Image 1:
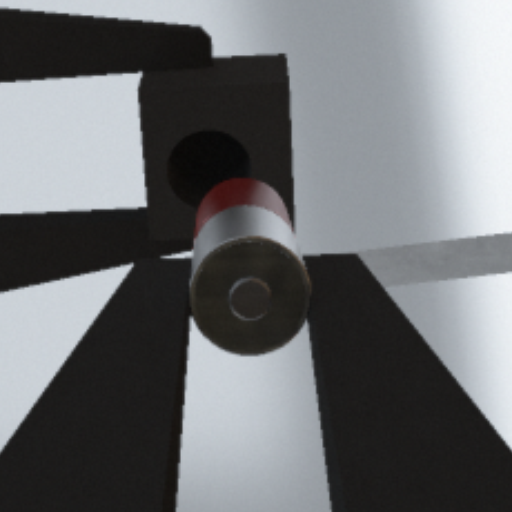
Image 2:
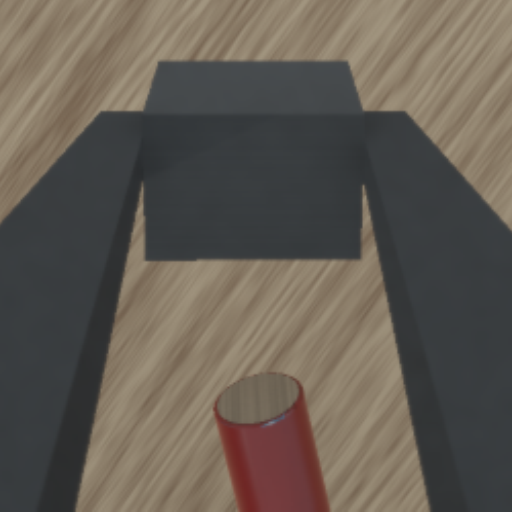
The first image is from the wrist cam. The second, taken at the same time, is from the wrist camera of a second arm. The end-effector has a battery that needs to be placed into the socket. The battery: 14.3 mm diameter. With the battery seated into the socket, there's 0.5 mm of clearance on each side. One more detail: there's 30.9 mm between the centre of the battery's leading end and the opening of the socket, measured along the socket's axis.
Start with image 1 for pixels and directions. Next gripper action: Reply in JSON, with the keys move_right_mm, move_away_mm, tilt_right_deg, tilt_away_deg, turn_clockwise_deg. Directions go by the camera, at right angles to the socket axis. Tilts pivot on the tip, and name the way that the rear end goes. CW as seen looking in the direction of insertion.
{"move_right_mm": -5.8, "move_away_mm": 2.7, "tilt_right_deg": -1, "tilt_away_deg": 12, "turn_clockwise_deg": 0}
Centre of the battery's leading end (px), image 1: [242, 222]
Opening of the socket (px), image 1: [209, 170]
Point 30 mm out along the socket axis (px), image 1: [204, 234]
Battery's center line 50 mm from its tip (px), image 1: [250, 297]
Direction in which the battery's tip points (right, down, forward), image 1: [-0.02, -0.12, 0.99]
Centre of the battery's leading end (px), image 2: [257, 397]
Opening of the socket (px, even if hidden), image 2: [243, 225]
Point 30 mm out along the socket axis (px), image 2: [243, 414]
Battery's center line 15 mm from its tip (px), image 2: [277, 480]
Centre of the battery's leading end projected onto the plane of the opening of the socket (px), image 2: [258, 208]
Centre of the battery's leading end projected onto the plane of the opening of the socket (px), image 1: [242, 157]
